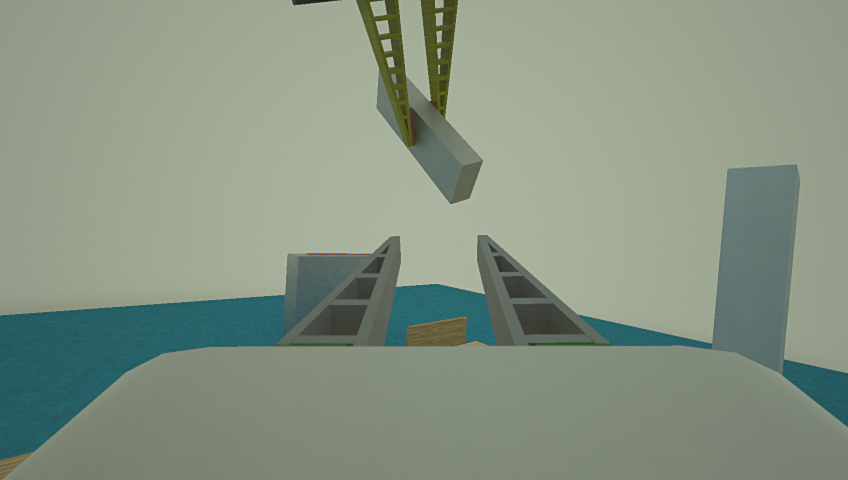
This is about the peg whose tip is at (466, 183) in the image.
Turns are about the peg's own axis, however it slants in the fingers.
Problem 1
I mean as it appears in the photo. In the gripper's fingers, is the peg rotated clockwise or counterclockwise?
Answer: Clockwise
